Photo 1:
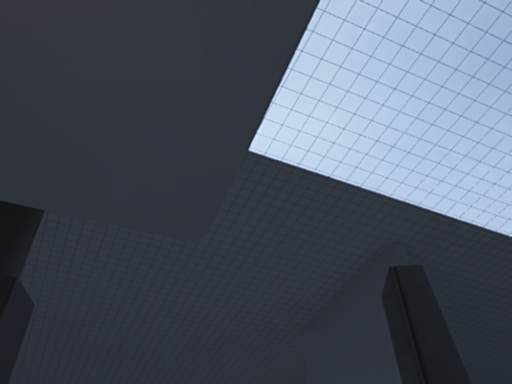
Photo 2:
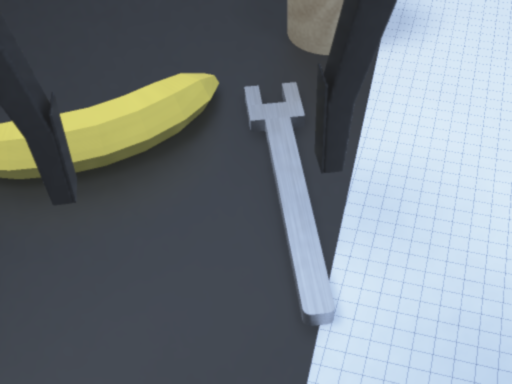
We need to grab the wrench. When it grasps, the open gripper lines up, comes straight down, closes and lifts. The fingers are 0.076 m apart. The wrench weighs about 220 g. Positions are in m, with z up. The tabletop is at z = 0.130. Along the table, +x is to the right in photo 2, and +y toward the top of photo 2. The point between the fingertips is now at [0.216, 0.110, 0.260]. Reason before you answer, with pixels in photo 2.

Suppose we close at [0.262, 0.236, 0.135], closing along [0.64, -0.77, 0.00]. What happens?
Open fingertips: [268, 152] and [362, 224]
Their height above the table: 0.005 m
Way in: a finger hits the wrench at [270, 146].
Answer: A finger hits the wrench on the way in.
